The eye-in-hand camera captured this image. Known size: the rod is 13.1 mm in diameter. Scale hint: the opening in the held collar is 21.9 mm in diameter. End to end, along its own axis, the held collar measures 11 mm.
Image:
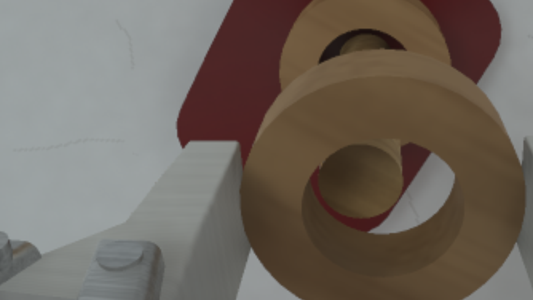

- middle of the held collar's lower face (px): (382, 172)
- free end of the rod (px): (360, 182)
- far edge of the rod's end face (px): (360, 218)
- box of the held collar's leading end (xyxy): [254, 49, 510, 275]
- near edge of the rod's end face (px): (360, 144)
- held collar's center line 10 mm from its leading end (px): (383, 207)
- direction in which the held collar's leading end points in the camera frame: [-0.01, -0.33, 0.94]
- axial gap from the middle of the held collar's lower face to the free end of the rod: 2 mm
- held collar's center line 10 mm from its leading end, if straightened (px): (383, 207)
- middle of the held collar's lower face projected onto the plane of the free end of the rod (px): (382, 167)
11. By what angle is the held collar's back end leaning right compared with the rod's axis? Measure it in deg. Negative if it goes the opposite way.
0
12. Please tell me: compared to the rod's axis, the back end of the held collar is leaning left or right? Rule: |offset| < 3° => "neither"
neither
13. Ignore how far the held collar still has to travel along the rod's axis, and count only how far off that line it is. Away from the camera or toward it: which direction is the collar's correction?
Away from the camera.
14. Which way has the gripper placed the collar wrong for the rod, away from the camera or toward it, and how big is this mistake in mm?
Toward the camera, 3 mm.
